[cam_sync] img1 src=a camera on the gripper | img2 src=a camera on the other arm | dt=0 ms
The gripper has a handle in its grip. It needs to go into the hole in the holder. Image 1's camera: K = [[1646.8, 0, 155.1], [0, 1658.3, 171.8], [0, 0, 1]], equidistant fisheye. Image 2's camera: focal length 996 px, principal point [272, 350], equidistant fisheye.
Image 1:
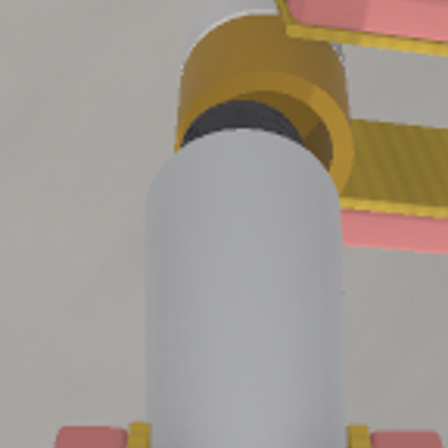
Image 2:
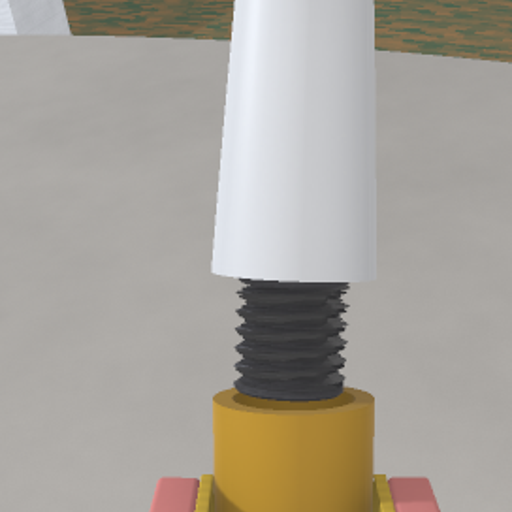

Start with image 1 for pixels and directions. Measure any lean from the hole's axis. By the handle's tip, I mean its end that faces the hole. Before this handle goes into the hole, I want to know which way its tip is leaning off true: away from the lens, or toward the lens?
Away from the lens
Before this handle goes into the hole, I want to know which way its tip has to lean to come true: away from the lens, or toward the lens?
Toward the lens
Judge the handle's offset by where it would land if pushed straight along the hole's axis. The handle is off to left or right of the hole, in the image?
Left
